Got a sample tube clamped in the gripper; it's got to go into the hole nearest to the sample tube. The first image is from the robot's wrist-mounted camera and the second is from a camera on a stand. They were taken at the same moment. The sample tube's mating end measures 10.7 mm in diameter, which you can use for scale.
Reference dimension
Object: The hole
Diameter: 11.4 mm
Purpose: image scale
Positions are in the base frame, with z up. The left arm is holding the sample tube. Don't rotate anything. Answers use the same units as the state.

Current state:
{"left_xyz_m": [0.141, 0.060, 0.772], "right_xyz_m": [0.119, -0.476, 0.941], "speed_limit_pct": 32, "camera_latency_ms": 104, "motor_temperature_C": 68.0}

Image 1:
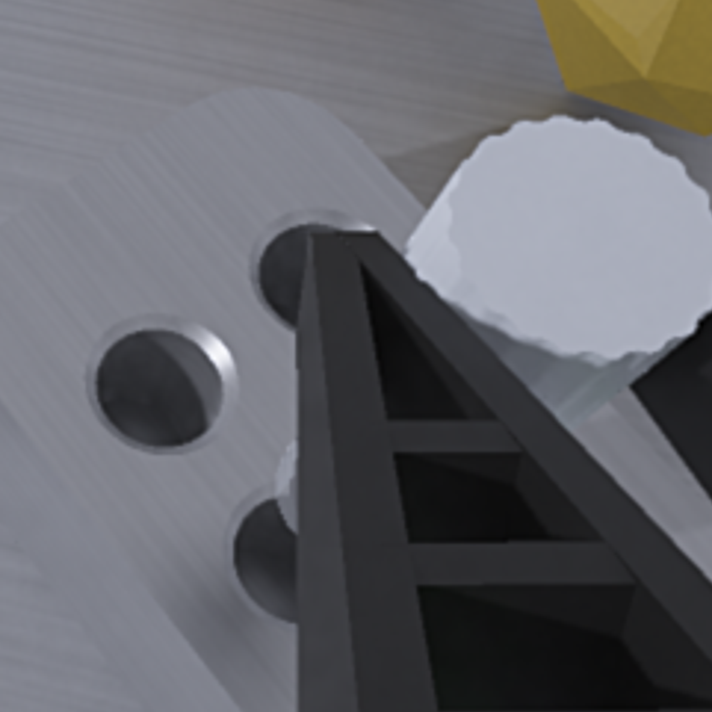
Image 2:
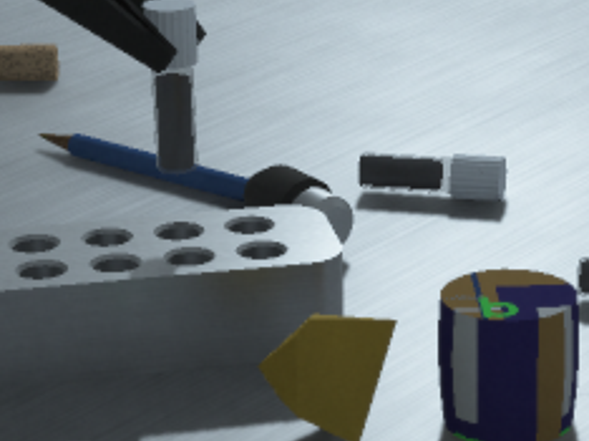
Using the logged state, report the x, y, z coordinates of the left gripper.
[0.141, 0.060, 0.772]

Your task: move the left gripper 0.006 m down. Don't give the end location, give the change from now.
[0.000, 0.000, -0.006]
